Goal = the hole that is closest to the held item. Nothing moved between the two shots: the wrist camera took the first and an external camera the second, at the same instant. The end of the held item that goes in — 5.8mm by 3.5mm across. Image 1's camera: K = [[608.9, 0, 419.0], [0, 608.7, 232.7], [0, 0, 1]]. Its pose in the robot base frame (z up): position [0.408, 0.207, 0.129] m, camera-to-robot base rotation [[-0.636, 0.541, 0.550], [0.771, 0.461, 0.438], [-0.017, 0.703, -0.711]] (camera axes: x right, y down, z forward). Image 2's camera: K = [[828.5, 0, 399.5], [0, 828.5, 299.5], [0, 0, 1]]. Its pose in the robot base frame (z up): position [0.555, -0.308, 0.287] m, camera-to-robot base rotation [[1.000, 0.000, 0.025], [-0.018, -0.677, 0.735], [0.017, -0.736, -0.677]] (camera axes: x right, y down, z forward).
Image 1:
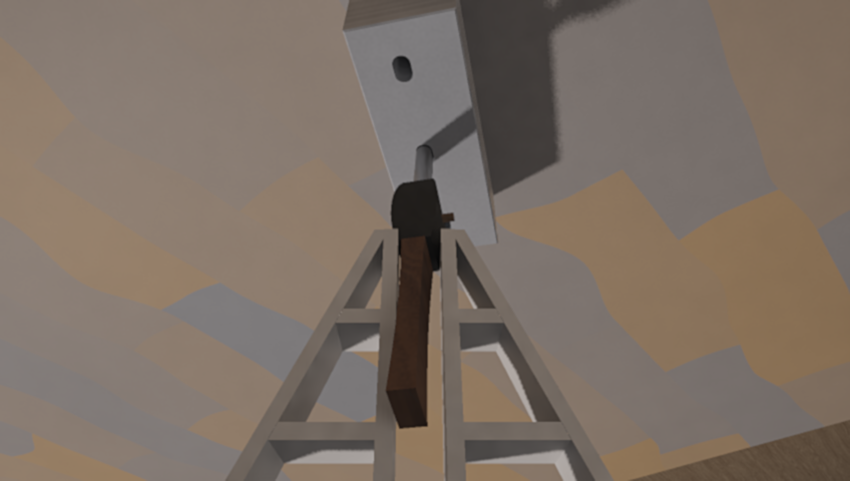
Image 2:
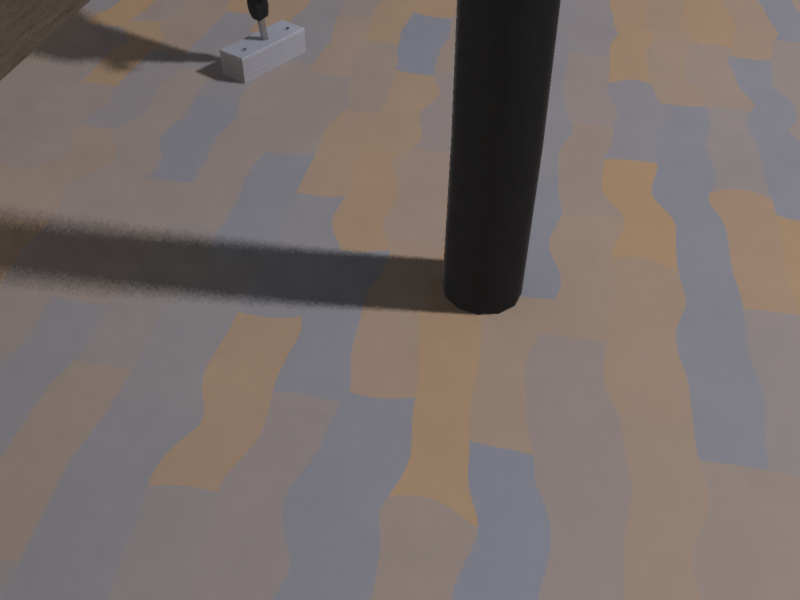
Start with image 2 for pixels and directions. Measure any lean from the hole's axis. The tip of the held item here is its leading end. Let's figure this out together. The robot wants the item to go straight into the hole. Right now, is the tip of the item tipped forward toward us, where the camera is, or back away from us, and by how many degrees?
Back away from us, 5 degrees.
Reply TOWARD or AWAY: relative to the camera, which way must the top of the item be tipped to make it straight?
AWAY
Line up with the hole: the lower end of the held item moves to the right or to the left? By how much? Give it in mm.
0 mm
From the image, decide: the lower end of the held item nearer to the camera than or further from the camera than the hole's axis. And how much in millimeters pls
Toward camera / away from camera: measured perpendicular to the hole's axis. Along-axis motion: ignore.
0 mm
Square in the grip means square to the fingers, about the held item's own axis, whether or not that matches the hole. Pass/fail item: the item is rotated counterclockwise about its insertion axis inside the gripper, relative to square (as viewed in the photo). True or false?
True
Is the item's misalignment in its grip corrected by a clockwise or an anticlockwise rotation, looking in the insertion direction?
Clockwise
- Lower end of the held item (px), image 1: (424, 156)
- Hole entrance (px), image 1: (425, 155)
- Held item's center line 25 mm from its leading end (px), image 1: (420, 222)
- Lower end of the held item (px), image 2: (264, 38)
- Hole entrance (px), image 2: (264, 38)
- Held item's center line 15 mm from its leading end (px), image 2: (260, 19)
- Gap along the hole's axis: 1 mm
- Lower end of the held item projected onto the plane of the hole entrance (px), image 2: (264, 38)
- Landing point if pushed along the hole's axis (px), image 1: (424, 155)
